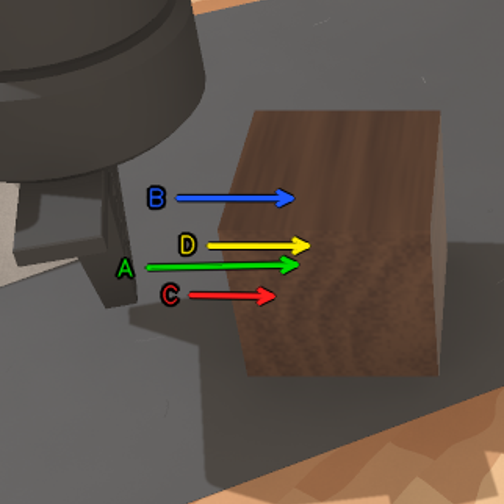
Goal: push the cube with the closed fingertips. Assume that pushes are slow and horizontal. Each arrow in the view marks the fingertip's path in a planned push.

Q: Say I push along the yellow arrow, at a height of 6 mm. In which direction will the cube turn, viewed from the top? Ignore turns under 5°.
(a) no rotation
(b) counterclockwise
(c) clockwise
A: c
